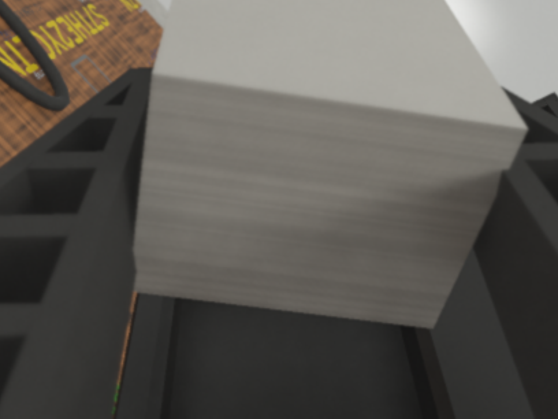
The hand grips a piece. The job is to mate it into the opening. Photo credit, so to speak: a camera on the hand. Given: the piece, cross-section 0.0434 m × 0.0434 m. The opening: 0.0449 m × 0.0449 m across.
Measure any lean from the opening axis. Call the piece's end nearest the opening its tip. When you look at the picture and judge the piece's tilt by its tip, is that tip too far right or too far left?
The tip is too far left.

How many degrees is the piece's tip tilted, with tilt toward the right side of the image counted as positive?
-11°

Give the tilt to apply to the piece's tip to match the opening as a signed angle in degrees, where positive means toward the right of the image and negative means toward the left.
+11°

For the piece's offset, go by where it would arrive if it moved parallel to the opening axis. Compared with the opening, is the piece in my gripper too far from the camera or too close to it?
It's too far from the camera.

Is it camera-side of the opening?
No.

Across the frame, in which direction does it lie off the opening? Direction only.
left

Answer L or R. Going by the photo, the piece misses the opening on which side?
L

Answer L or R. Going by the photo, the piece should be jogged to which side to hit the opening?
R
